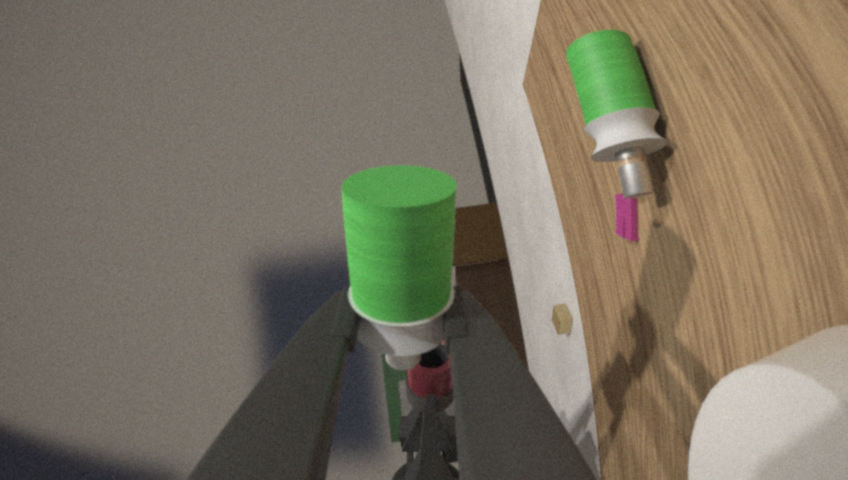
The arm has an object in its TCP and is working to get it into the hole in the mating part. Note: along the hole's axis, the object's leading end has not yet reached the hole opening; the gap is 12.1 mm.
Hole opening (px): [431, 354]
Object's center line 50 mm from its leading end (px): [400, 241]
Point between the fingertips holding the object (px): [402, 295]
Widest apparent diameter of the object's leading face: 33 px
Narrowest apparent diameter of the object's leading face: 24 px
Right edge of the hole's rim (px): [448, 353]
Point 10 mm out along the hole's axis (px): [431, 339]
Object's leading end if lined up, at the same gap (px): [431, 336]
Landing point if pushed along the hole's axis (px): [404, 375]

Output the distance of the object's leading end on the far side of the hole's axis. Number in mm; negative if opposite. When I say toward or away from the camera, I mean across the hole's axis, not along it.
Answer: -10

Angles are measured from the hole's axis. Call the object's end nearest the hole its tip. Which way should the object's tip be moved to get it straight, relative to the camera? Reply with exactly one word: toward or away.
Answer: away

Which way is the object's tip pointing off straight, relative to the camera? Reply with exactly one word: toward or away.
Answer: toward

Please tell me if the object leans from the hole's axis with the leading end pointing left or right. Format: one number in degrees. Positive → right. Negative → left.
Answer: -1
